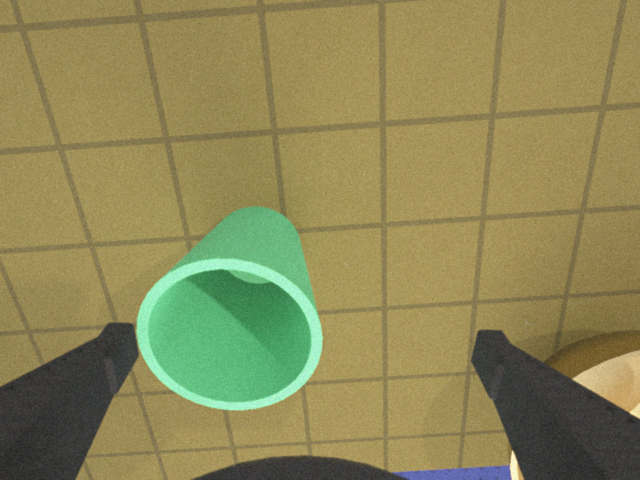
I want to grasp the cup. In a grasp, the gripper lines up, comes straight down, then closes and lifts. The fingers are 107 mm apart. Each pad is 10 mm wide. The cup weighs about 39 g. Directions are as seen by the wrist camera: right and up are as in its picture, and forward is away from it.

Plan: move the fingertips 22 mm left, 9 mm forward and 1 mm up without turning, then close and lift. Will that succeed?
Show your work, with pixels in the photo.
Open fingertips: [82, 330] and [399, 336]
Their height above the table: 67 mm
Way in: clear.
The fingers overlap it by 5 mm from their tips.
Width at the pads: 59 mm
Once gripped, the pads press on it head-on.
Weight: about 39 g
Center of mass: [247, 283], 1 mm horizontally from the middle of where it's gripped
The pads can hold that.
Answer: Yes.

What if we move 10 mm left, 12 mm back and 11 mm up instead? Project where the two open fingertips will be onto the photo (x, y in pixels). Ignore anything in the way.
[84, 310] and [453, 318]

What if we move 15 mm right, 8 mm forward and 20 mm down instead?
[191, 394] and [509, 399]
